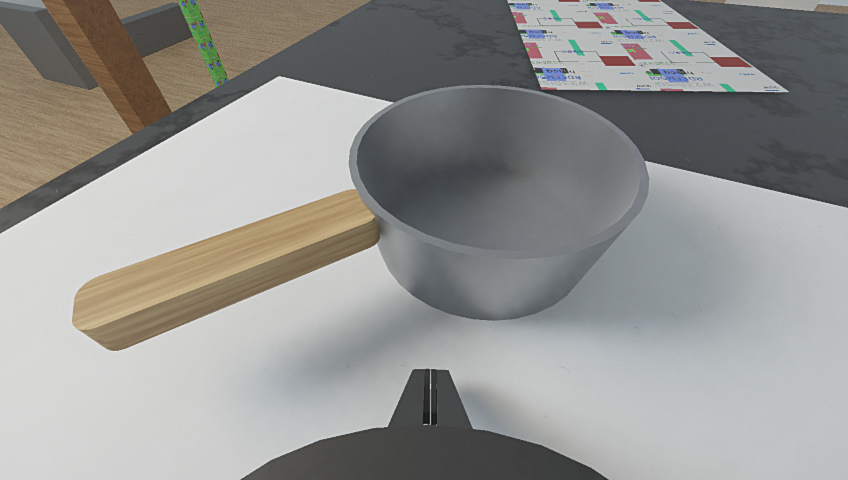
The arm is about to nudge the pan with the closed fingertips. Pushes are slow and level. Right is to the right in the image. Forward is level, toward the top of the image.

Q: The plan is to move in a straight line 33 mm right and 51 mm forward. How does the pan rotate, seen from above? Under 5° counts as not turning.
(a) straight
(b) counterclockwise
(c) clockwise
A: b
